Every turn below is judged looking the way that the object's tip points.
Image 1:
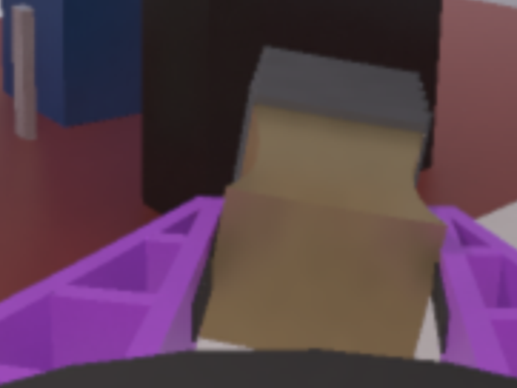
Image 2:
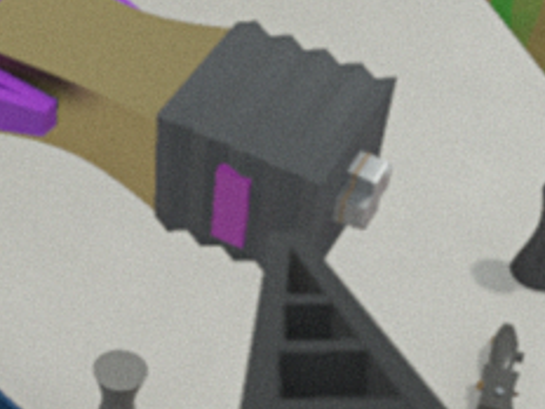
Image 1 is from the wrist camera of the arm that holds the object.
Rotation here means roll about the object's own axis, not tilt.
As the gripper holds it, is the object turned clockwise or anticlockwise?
clockwise
